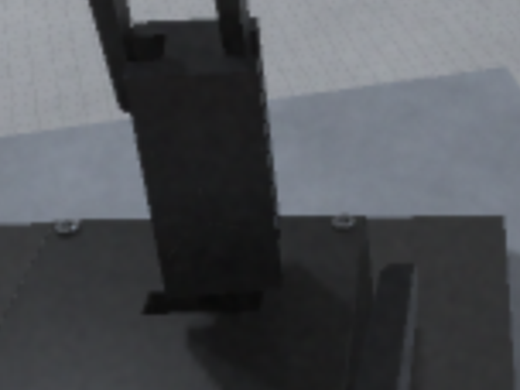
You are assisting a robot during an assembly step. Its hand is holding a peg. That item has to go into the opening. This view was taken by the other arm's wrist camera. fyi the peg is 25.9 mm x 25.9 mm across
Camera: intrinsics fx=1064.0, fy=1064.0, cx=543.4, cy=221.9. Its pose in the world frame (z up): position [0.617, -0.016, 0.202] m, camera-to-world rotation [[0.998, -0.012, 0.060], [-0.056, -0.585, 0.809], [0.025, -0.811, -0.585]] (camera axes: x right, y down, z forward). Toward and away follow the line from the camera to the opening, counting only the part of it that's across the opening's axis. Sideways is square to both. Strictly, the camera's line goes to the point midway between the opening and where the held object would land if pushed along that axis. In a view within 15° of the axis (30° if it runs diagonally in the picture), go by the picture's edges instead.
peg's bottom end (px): (226, 259)
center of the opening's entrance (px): (211, 276)
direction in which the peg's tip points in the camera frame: [-0.06, 0.81, 0.58]
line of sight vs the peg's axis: 53°
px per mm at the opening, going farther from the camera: 2.4
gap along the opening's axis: 9 mm
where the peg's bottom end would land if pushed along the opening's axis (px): (231, 288)
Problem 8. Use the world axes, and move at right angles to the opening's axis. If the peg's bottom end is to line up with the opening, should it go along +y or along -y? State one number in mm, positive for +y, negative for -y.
5
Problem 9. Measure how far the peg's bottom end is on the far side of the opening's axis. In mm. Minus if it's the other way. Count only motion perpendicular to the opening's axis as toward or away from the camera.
-6
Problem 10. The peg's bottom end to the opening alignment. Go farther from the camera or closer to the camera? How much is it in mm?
farther, 6 mm
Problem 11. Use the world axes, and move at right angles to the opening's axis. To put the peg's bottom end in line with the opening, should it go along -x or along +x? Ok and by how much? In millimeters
-x, 6 mm
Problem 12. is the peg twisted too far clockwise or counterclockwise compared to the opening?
counterclockwise
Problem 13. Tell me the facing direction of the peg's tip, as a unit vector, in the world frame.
[-0.03, 0.00, -1.00]
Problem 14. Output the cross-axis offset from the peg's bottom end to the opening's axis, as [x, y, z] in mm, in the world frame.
[-5.8, 4.9, 0.0]
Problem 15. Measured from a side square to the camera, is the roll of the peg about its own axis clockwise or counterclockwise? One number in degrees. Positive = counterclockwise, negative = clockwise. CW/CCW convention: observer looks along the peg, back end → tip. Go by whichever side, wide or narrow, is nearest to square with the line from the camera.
-6
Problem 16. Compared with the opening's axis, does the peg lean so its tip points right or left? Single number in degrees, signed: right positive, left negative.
-2
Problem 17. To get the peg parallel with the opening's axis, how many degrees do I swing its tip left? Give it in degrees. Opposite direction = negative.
-2
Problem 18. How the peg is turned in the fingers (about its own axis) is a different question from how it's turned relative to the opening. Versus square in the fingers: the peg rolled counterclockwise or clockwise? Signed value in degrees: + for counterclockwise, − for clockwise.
9
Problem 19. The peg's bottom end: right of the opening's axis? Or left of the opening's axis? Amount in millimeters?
right, 4 mm
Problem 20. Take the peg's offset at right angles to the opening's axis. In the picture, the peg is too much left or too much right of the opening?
Too much right
